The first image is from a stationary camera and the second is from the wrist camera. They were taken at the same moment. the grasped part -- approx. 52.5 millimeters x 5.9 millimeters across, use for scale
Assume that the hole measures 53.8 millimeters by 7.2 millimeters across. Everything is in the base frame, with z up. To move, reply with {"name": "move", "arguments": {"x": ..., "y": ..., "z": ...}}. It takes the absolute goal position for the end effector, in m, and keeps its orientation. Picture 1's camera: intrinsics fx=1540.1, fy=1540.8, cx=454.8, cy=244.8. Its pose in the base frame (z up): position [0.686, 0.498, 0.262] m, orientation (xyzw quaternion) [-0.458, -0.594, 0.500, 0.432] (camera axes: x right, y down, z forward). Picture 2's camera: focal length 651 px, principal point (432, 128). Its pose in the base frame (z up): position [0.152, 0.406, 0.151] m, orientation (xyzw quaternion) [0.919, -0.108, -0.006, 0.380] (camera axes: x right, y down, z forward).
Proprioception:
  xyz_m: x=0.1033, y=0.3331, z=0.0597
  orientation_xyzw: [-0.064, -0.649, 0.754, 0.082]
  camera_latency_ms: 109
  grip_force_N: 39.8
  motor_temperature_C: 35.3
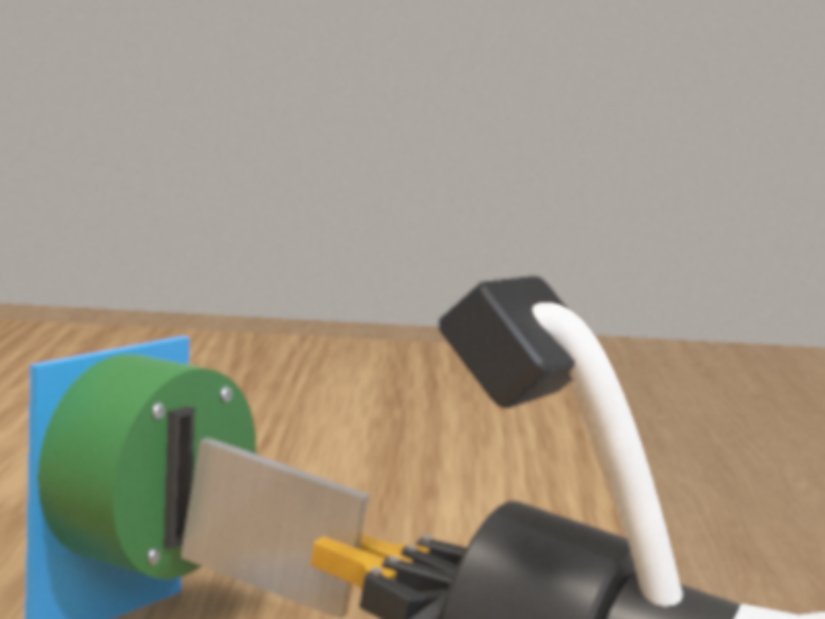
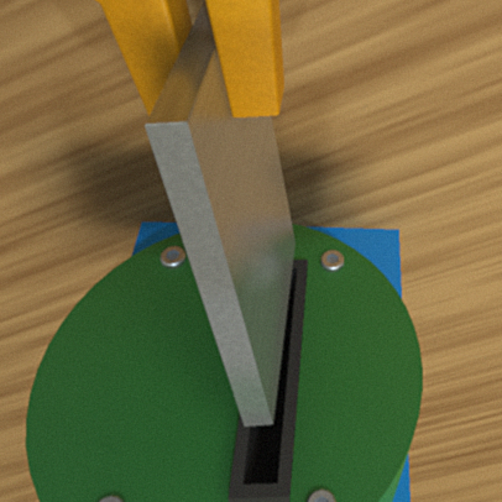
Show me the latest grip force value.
39.8 N
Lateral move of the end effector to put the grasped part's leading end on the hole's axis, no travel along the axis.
{"name": "move", "arguments": {"x": 0.1039, "y": 0.3329, "z": 0.0670}}
